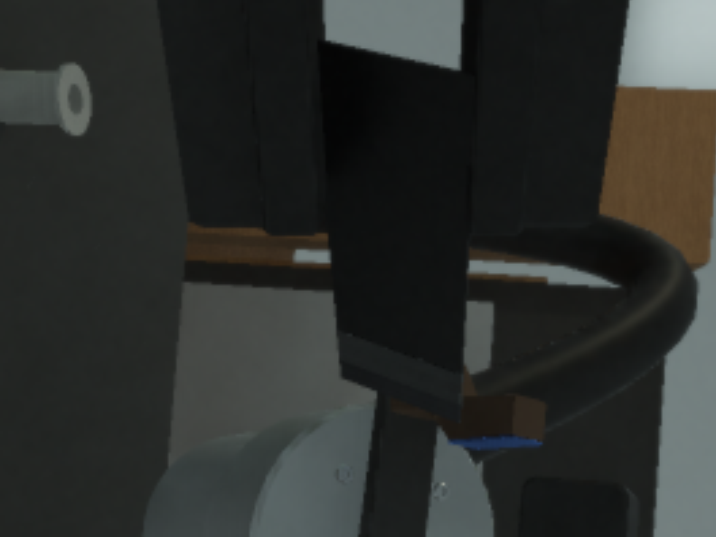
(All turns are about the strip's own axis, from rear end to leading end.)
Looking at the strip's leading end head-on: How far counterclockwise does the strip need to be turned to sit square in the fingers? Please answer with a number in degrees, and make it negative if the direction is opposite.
-29
